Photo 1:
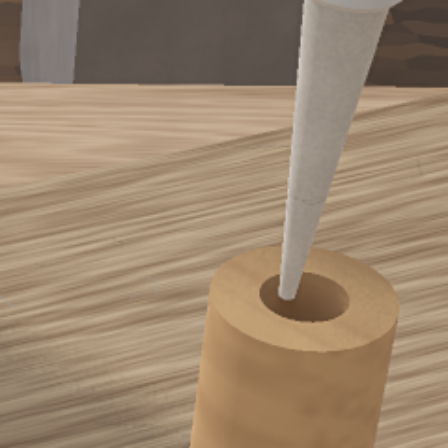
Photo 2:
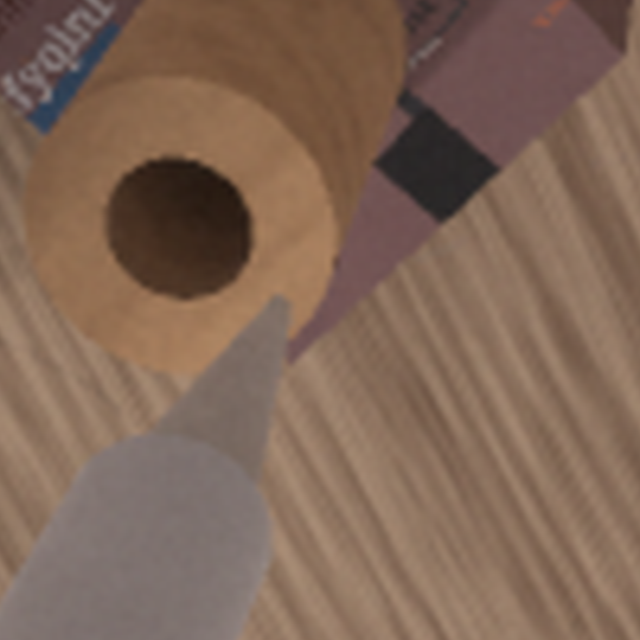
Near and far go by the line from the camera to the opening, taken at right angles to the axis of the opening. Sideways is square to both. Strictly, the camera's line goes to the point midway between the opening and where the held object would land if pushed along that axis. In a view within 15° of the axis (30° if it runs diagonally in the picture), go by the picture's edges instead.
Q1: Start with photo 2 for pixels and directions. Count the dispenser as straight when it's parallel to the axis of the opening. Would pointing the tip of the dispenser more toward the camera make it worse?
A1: No
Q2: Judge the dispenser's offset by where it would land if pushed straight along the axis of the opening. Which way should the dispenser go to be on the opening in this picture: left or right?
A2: left
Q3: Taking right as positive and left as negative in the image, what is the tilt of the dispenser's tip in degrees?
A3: 2°
